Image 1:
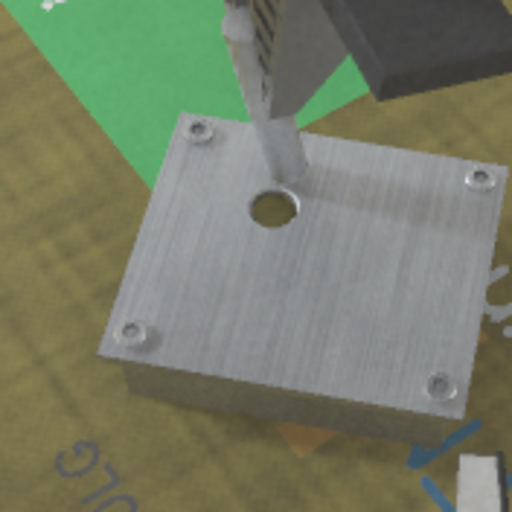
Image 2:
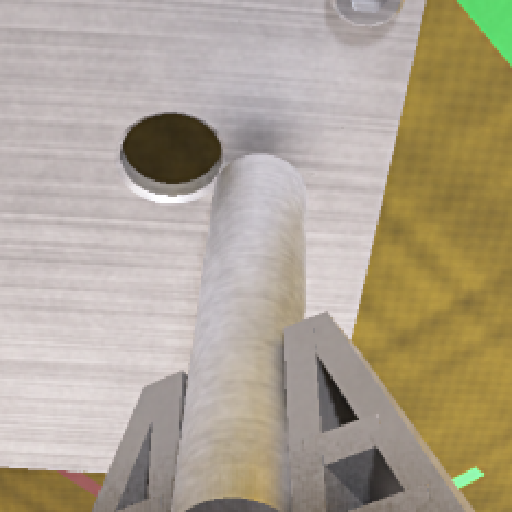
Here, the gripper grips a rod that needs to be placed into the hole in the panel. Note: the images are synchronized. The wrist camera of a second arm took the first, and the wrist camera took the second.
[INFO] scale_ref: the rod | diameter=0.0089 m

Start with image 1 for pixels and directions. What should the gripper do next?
Swing the rod's tail end 8° to the right and 2° further from the camera, pivoting on its tip. Move the rod 3.4 mm to the left and 8.0 mm nearer to the camera. Then push it straight in.
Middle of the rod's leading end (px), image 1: (287, 166)
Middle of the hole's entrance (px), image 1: (273, 207)
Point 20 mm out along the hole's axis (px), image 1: (269, 148)
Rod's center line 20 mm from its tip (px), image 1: (270, 109)
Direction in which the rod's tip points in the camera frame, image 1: [0.09, 0.46, 0.88]
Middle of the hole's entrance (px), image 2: (171, 159)
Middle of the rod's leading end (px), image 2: (260, 195)
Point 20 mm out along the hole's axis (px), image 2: (163, 297)
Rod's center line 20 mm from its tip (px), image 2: (251, 316)
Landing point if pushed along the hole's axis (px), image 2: (259, 173)
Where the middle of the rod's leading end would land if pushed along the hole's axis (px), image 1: (287, 176)
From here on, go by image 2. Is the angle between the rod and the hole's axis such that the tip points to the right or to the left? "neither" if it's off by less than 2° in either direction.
Right
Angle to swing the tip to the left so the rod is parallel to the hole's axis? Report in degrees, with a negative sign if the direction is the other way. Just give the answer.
4
